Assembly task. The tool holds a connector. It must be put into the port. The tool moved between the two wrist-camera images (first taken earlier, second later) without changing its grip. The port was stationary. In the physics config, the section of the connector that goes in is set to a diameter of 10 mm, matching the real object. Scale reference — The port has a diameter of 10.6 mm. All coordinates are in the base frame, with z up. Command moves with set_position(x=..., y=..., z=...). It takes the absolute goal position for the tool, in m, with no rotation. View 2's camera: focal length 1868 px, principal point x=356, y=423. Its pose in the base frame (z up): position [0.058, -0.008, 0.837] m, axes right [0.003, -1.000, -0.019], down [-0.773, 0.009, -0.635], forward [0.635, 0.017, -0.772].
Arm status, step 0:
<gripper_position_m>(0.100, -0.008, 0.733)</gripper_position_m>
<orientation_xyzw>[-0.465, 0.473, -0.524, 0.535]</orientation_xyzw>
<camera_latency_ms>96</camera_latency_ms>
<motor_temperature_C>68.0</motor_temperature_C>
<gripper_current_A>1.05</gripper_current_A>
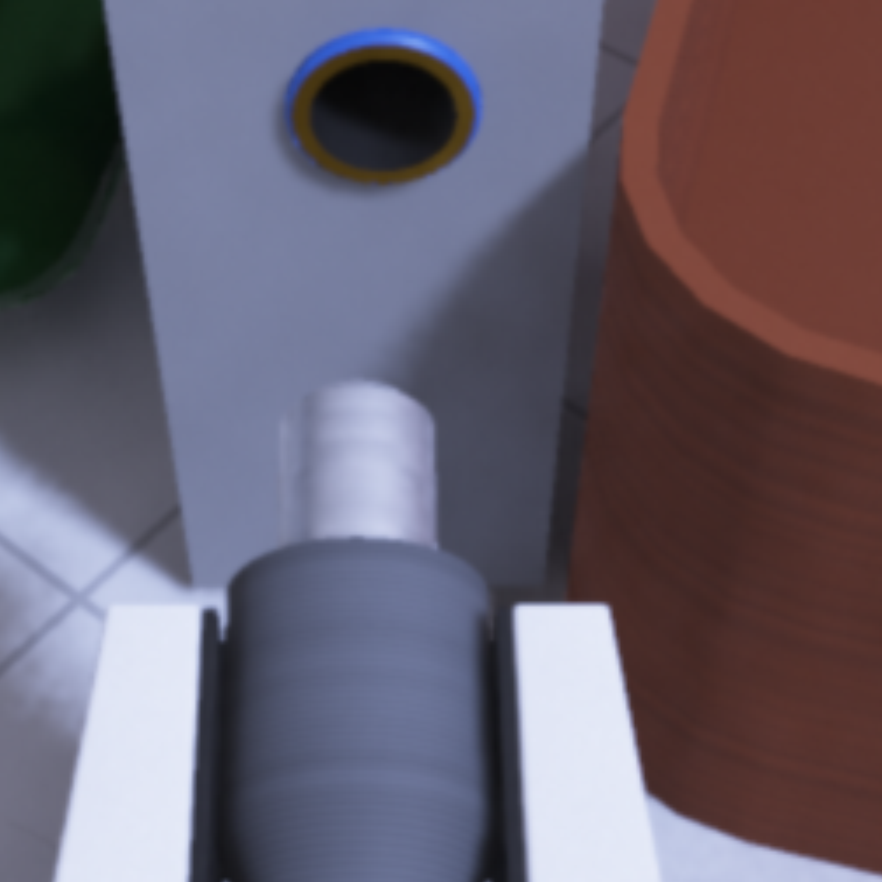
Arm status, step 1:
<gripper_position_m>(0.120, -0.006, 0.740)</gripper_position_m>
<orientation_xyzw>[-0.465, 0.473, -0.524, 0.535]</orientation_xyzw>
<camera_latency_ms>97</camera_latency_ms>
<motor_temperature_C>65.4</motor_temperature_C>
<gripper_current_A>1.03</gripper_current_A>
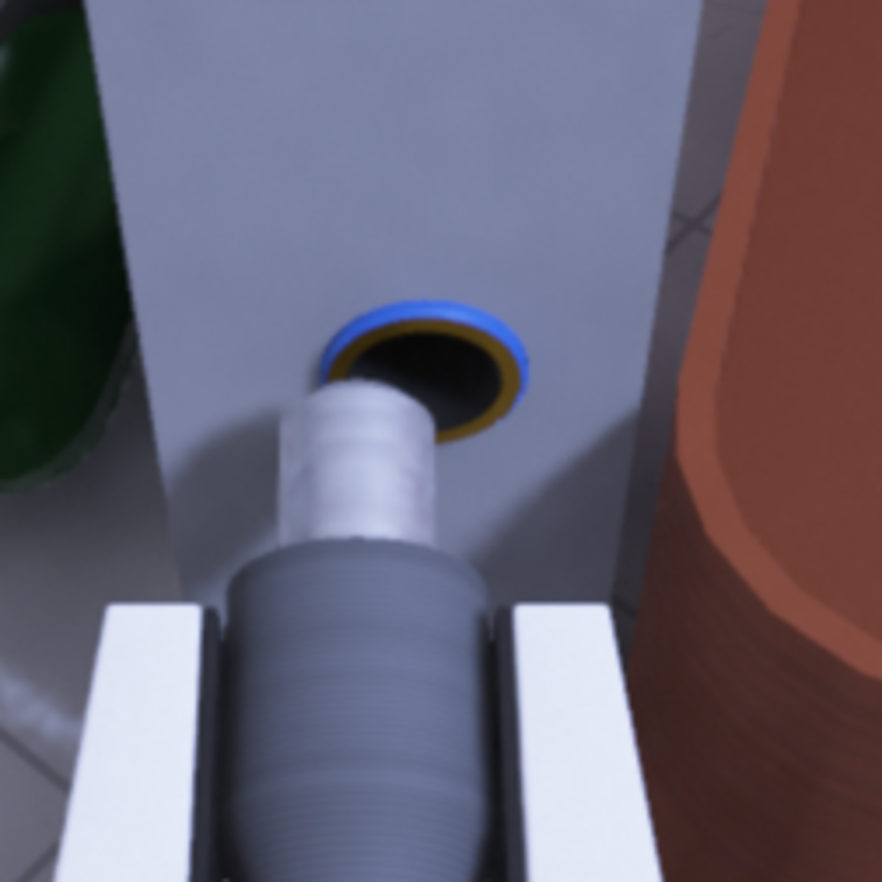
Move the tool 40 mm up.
set_position(x=0.120, y=-0.006, z=0.780)
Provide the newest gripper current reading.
1.03 A
